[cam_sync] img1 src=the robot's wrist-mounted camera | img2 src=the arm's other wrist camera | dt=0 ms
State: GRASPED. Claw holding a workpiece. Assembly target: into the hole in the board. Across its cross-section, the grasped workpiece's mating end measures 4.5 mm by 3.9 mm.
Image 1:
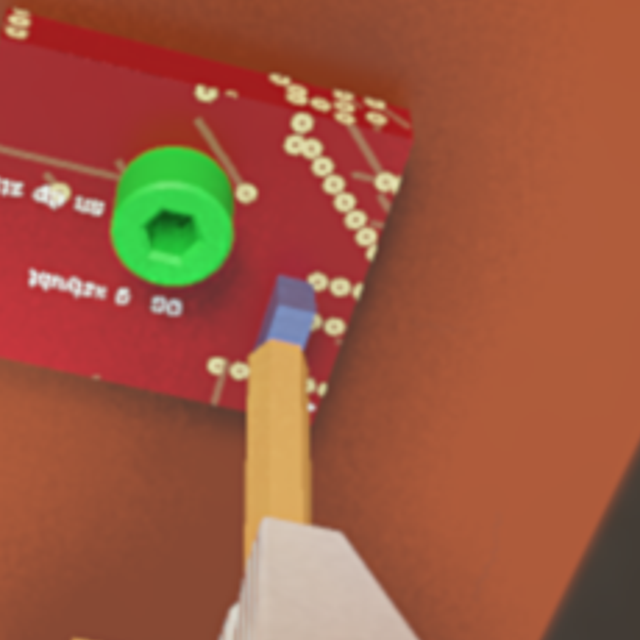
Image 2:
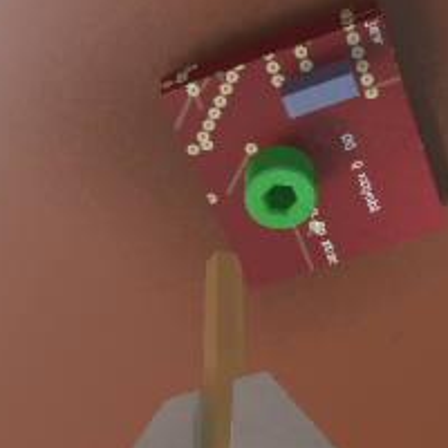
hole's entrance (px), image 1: (171, 237)
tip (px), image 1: (278, 361)
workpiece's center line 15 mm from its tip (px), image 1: (278, 487)
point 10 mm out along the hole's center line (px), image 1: (166, 300)
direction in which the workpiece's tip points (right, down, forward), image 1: [0.00, -0.61, 0.79]
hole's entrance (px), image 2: (281, 199)
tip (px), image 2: (224, 263)
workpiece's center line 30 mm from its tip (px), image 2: (224, 431)
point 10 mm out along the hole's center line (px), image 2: (284, 238)
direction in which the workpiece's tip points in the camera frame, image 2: [0.00, -0.61, 0.79]
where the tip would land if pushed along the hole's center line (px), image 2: (224, 167)
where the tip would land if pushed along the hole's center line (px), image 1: (278, 202)
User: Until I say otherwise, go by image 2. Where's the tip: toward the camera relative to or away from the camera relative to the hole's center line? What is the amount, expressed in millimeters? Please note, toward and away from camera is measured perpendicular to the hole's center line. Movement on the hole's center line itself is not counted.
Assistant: toward, 6 mm
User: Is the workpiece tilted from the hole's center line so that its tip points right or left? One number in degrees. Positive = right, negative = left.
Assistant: 0
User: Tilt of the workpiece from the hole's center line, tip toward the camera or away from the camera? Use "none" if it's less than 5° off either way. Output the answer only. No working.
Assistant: none
